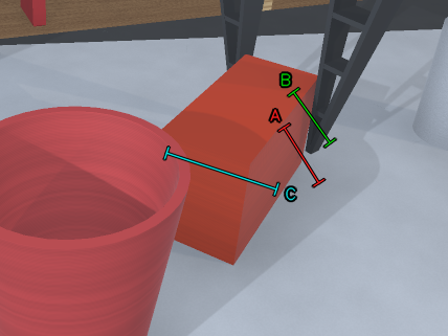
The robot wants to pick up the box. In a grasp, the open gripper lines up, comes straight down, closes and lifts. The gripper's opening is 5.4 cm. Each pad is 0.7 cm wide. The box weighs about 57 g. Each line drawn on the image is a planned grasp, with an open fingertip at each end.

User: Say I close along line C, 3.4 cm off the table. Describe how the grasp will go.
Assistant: It's held firmly, and lifts cleanly.
